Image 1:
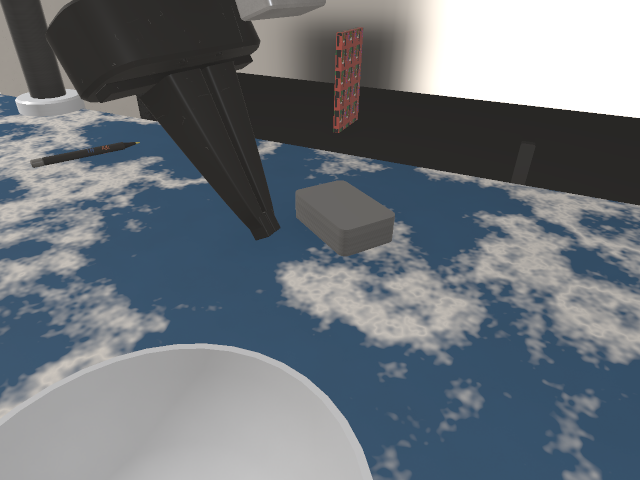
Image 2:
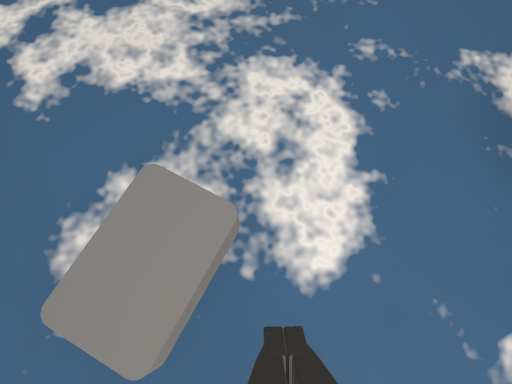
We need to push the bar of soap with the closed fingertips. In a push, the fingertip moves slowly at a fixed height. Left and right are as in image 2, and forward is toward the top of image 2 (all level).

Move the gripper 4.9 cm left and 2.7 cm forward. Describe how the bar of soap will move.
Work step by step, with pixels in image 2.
The push goes from (282, 342) to (174, 276).
In image 2, it goes mostly left.
The center of mass is at (152, 263).
The push's line passes through the center of mass.
Pushing left, through the center of mass, slides it with almost no turn.
Answer: It slides along with almost no turn.
